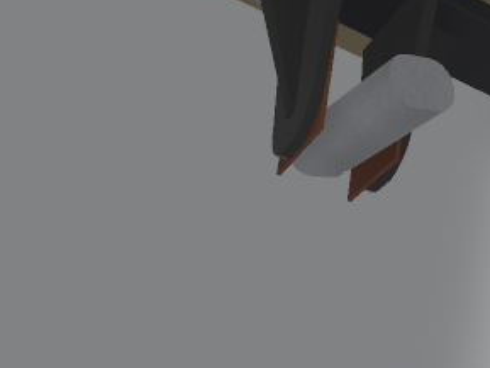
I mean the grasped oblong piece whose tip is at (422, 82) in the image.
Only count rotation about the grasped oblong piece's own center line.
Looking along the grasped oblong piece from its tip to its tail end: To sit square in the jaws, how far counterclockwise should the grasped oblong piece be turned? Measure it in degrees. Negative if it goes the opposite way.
-19.9

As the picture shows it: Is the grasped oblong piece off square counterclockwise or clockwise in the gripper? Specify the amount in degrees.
counterclockwise, 19.9°

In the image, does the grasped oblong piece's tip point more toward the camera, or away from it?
toward
